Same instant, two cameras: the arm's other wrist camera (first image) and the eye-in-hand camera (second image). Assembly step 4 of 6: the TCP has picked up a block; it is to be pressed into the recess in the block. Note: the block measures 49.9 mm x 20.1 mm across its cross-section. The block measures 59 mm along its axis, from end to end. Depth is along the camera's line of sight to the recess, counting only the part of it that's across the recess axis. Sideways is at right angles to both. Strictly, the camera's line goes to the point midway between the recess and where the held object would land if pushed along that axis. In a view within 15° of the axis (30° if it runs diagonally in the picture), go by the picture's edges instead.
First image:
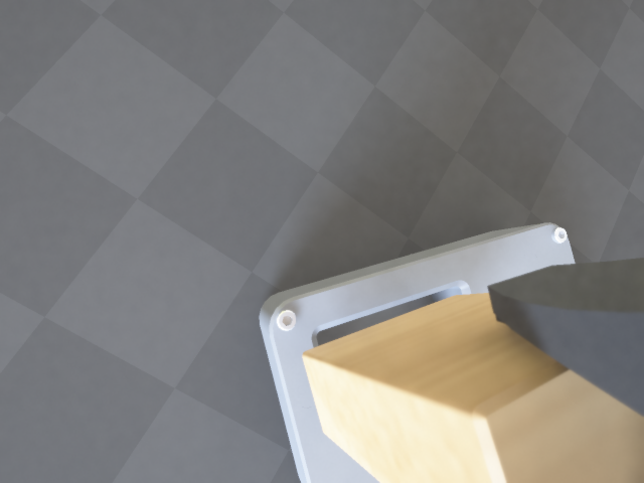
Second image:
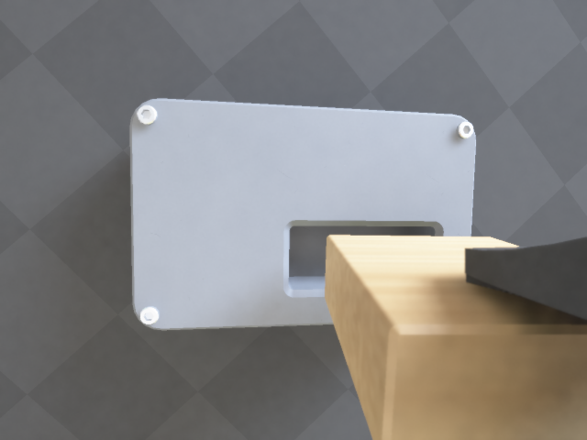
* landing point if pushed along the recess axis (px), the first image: (377, 348)
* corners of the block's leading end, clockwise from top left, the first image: (304, 354), (454, 297), (474, 359), (325, 429)
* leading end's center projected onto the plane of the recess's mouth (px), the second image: (390, 260)
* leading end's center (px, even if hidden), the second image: (407, 268)
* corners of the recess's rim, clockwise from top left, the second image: (290, 226), (438, 227), (435, 288), (289, 291)
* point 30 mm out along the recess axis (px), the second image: (408, 280)
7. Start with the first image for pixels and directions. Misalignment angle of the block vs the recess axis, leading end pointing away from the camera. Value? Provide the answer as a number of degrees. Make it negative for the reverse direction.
-1
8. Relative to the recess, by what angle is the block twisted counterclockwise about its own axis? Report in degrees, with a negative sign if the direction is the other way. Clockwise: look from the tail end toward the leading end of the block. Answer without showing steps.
0
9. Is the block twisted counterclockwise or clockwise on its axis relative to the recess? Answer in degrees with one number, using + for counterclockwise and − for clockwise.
0
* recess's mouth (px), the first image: (403, 341)
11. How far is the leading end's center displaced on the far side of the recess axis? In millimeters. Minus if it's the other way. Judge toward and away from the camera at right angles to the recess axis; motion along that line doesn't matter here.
-7.4
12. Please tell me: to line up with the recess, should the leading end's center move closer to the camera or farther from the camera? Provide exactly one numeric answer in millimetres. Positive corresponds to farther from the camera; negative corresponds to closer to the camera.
7.4
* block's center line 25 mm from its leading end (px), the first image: (461, 370)
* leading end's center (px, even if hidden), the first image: (396, 357)
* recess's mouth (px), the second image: (365, 258)
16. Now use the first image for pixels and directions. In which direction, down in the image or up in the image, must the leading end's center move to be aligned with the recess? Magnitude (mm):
4.8 mm up
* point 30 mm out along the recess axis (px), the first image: (468, 365)
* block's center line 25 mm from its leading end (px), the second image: (448, 299)
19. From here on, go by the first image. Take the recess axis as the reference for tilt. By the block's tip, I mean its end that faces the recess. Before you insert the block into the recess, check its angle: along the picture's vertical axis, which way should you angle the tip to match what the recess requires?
Up
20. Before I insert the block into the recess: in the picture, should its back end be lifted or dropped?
Dropped
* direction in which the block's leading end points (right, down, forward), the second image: [-0.04, -0.15, 0.99]
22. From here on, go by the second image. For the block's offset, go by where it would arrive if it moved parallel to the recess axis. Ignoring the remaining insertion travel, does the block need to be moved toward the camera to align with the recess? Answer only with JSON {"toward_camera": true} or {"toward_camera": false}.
{"toward_camera": true}
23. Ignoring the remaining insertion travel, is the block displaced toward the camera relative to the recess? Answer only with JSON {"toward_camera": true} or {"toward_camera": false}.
{"toward_camera": false}
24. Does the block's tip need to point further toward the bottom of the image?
Yes
